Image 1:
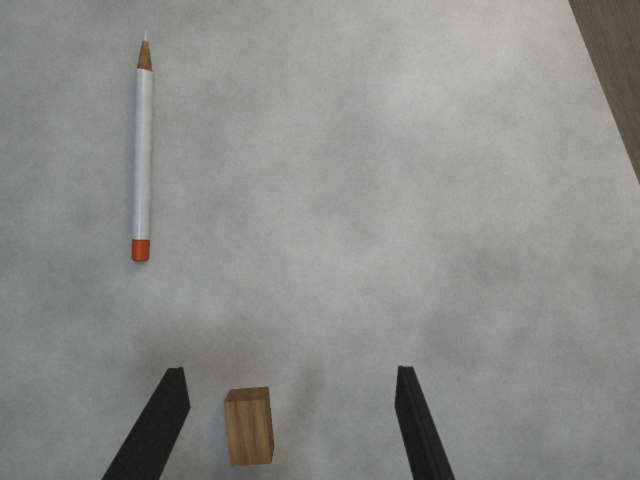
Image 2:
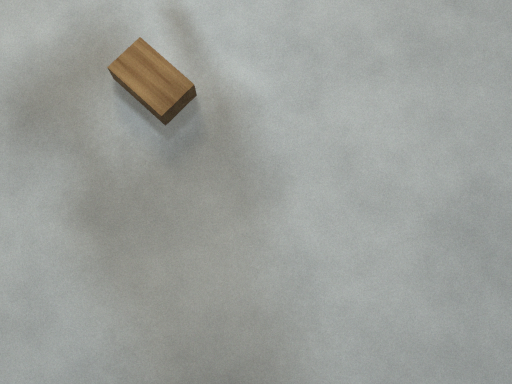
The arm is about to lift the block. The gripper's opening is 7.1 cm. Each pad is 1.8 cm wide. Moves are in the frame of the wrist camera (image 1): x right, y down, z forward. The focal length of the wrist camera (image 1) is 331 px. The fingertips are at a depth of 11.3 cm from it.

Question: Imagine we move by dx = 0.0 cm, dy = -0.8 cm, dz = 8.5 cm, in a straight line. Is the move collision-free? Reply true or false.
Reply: true

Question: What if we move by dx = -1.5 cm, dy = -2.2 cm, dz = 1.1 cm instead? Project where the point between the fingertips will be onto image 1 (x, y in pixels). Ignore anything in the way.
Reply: (252, 314)

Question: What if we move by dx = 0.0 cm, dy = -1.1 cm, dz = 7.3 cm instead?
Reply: (302, 309)
